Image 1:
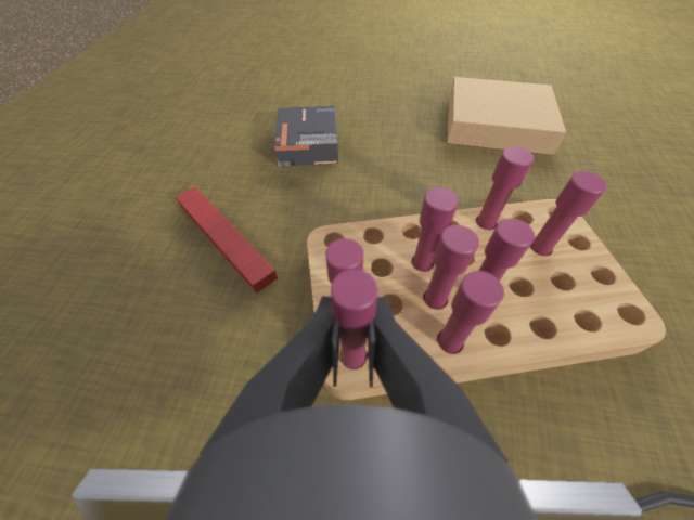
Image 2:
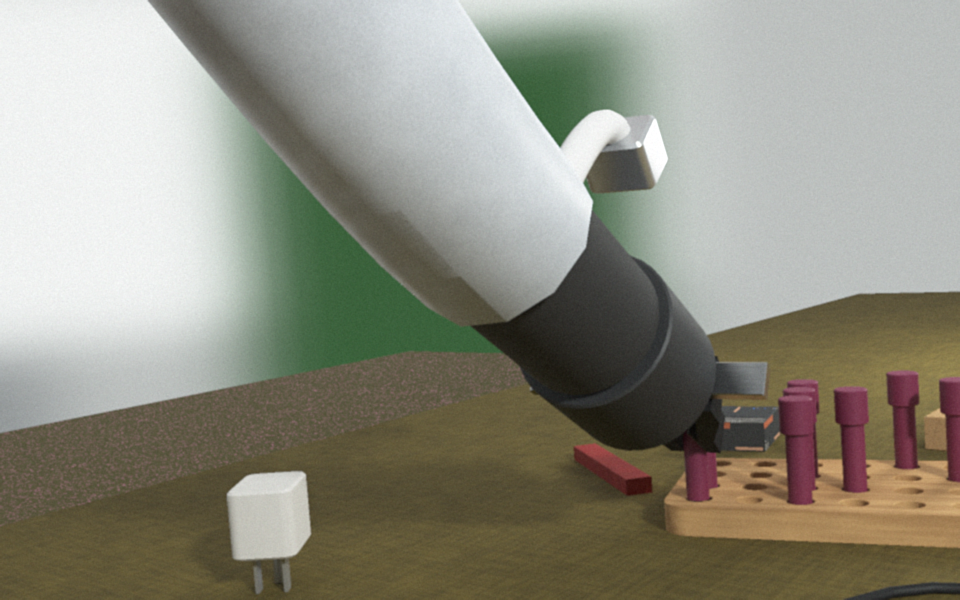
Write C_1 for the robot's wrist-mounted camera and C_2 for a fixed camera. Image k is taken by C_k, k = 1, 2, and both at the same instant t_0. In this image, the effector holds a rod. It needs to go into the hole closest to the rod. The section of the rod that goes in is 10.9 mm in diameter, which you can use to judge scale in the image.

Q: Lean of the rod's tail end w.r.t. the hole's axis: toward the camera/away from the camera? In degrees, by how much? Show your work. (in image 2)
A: If it were straight, the rod would be seen about 75° from end-on
It's seen about 75° from end-on
Its tail end leans 75 - 75 = 0°
So: 0°
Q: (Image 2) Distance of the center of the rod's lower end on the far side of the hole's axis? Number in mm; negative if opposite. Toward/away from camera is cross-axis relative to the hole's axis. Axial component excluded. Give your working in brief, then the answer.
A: Image 2: tip at (698, 498), hole at (698, 498)
Image 1: tip at (353, 356), hole at (353, 355)
Let g be the gap along the axis, d the offset away from image 2's camera, and s the offset to the right in image 2
s ≈ -0.3 mm
In image 2 it looks 0.0 mm out along the axis: 0.96 g + 0.27 d = 0.0
In image 1 it looks -0.6 mm out along the axis: 0.35 g + 0.88 d + 0.33 s = -0.6
Solving: g = 0.2 mm, d = -0.6 mm
So: -0.6
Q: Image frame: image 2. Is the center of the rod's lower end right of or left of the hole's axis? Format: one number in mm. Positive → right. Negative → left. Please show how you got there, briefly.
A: Tip at (698, 498), hole at (698, 498)
Gap along the axis ≈ 0.2 mm
Pushed straight in, it lands at (698, 498)
Its miss has a component of 0.6 px left
Scale that way ≈ 2.1 px/mm
Offset = 0.6 / 2.1 = 0.3 mm
So: -0.3
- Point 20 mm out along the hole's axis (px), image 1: (353, 338)
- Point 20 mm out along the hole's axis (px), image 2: (696, 457)
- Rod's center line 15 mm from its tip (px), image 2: (696, 467)
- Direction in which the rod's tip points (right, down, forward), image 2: [0.08, 1.00, 0.06]
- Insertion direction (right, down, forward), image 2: [0.07, 1.00, 0.06]
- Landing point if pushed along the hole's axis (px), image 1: (353, 356)
